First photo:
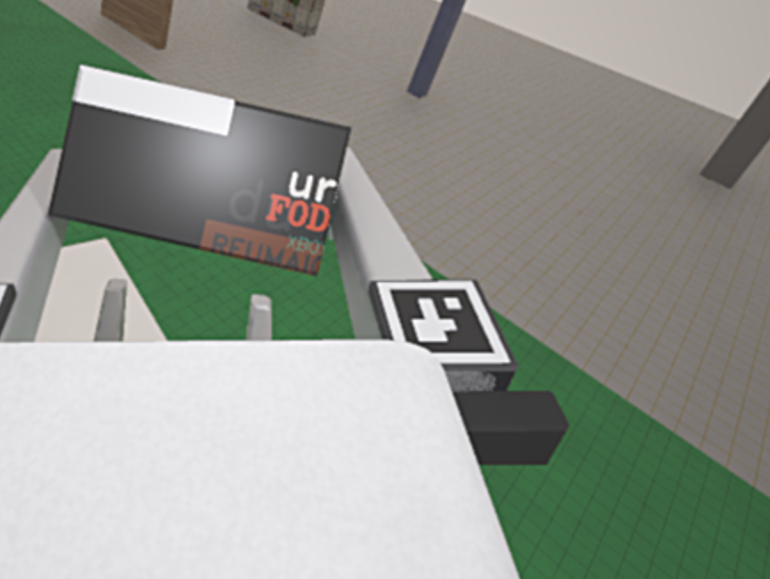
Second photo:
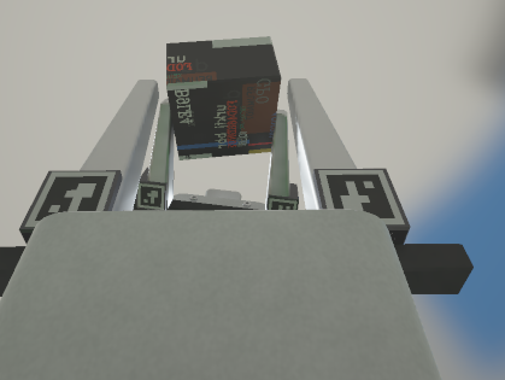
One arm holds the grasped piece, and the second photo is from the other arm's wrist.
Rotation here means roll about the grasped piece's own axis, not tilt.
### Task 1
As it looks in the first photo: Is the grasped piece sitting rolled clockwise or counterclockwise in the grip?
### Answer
Clockwise
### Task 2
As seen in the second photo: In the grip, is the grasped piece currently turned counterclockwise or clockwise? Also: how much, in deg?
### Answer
Counterclockwise, 13°
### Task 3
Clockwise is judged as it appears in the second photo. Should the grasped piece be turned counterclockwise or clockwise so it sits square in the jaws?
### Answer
Clockwise
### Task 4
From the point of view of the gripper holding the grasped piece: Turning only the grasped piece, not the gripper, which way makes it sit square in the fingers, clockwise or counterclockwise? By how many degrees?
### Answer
Counterclockwise, 13°
